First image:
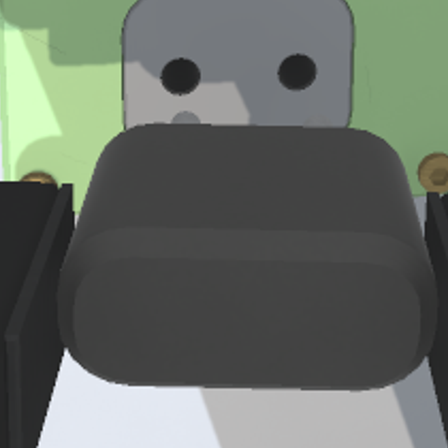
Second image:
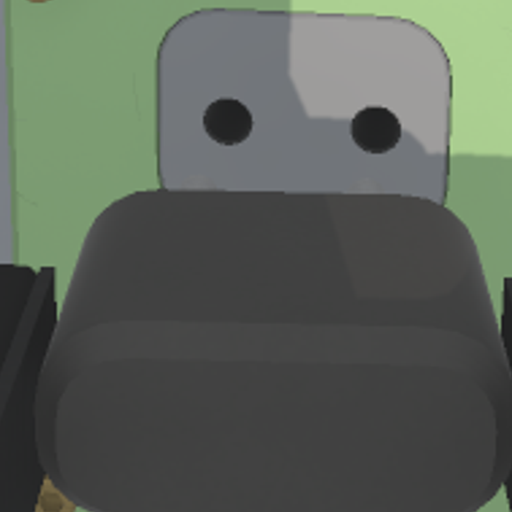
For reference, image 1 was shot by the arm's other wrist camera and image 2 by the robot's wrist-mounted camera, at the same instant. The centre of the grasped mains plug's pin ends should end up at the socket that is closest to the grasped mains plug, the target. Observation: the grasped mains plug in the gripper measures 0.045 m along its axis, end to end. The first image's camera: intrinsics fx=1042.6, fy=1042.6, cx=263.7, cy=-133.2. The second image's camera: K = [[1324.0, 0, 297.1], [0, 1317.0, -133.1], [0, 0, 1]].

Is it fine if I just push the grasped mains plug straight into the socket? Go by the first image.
Not yet. Swing the grasped mains plug's back end 6° right, pivoting on its tip. Then push it straight in.
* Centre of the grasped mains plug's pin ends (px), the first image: (252, 125)
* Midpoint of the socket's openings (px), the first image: (239, 74)
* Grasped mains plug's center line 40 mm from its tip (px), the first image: (247, 291)
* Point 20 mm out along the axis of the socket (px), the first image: (252, 130)
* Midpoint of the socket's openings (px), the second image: (301, 125)
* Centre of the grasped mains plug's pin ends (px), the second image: (282, 192)
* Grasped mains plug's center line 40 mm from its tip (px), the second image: (276, 401)
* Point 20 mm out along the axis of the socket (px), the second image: (281, 193)
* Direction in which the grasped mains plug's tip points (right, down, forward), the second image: [0.00, -0.20, 0.98]
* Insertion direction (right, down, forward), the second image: [0.12, -0.19, 0.97]
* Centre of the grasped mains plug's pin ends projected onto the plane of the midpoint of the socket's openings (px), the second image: (301, 128)
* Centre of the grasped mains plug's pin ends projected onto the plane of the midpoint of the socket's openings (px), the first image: (239, 72)
